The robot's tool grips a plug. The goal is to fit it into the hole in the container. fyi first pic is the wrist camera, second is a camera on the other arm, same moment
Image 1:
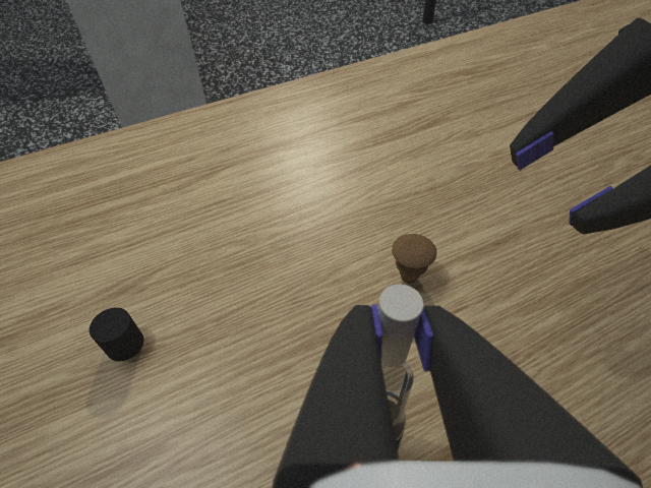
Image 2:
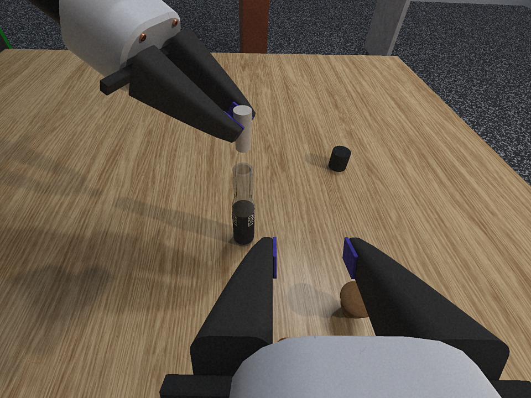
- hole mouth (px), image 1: (391, 375)
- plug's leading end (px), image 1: (391, 352)
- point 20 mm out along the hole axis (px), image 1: (396, 353)
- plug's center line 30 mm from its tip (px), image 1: (399, 310)
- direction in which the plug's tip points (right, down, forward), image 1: [0.02, 0.66, 0.75]
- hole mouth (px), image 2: (242, 169)
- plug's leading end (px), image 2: (243, 148)
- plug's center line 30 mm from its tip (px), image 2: (242, 116)
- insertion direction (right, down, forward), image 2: [-0.05, 0.66, 0.75]
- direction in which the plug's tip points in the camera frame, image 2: [-0.05, 0.66, 0.75]
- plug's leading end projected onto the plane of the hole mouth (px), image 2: (243, 167)
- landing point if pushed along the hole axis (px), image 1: (386, 376)

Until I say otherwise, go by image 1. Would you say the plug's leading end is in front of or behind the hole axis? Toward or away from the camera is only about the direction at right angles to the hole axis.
in front
